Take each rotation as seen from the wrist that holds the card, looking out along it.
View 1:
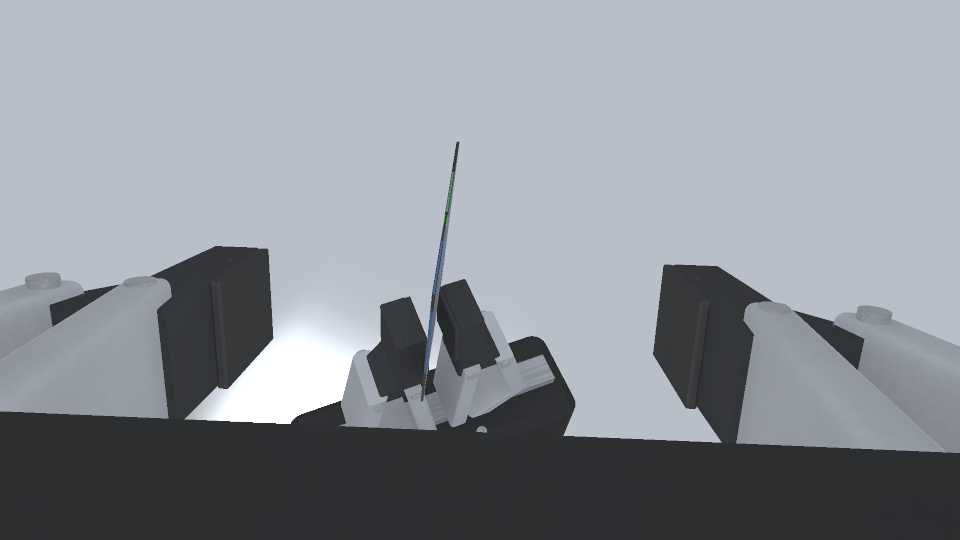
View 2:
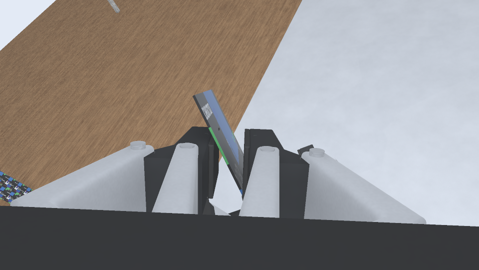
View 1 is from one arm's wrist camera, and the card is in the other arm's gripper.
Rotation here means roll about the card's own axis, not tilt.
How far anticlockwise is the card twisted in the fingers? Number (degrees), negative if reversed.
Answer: 28

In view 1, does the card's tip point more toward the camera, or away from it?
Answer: toward
